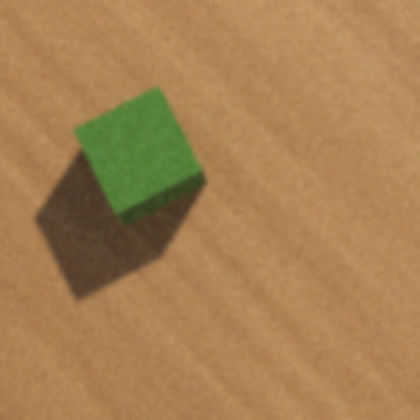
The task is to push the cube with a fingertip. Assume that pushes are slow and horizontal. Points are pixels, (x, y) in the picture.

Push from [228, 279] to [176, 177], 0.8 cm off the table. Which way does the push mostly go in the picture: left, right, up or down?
up

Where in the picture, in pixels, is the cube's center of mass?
[141, 156]

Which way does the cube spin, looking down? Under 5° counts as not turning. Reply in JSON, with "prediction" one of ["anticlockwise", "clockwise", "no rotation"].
{"prediction": "anticlockwise"}
